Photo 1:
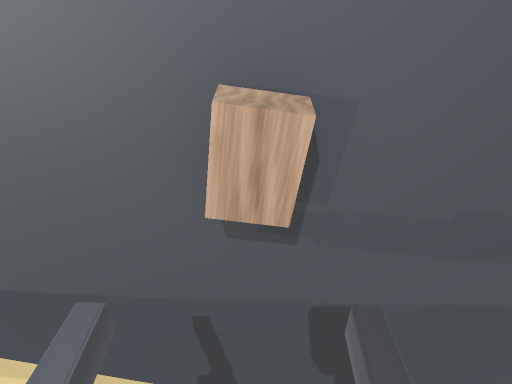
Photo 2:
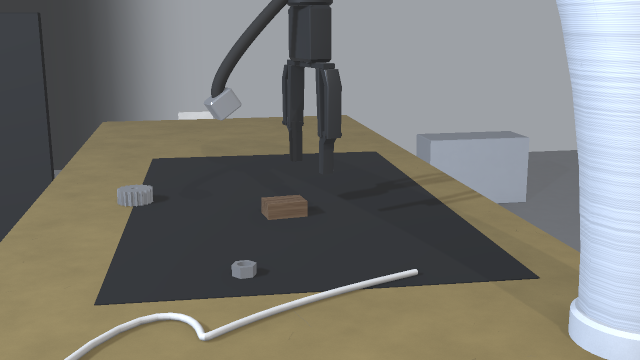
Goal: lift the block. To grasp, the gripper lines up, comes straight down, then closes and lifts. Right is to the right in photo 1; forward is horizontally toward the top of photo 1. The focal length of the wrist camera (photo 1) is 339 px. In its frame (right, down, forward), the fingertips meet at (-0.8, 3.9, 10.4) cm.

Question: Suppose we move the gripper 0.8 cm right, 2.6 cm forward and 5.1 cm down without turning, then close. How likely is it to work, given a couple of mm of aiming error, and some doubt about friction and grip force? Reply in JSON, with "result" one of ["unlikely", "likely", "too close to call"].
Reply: {"result": "likely"}

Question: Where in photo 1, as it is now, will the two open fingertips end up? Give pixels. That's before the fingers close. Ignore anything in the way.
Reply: (163, 161) and (351, 163)

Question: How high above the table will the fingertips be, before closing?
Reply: 0.4 cm

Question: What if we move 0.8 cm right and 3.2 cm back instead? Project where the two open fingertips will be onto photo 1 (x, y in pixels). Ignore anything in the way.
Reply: (153, 370) and (355, 375)

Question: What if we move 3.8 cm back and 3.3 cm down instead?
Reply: (158, 306) and (319, 309)

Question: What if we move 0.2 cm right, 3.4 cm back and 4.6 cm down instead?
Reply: (167, 278) and (320, 280)

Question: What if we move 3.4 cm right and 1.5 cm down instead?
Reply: (224, 281) and (438, 284)

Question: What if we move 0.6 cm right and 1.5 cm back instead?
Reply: (139, 344) and (358, 349)

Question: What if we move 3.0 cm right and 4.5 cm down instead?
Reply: (221, 225) and (398, 227)
